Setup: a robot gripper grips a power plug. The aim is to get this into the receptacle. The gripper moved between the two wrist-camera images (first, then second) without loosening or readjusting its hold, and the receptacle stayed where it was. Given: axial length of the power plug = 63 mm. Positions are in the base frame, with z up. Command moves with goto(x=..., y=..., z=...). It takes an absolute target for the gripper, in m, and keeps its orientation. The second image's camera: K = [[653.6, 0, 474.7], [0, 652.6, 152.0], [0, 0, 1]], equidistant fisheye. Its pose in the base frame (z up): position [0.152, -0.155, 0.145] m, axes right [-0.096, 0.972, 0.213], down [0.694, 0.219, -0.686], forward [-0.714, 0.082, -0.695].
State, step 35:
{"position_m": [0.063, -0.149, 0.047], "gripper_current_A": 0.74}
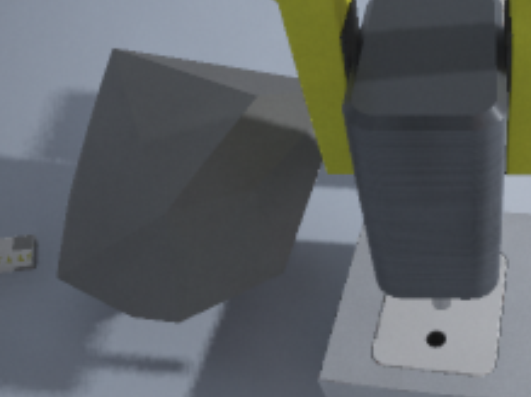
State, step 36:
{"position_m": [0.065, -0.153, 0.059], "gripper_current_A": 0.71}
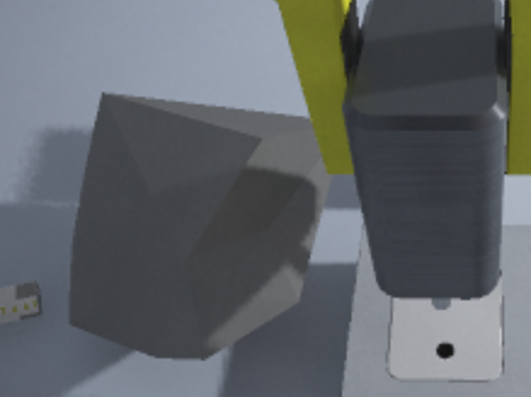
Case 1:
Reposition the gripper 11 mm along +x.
goto(x=0.076, y=-0.153, z=0.059)

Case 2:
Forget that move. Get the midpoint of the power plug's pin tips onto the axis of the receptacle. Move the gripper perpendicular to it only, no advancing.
goto(x=0.065, y=-0.153, z=0.059)

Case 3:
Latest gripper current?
0.71 A
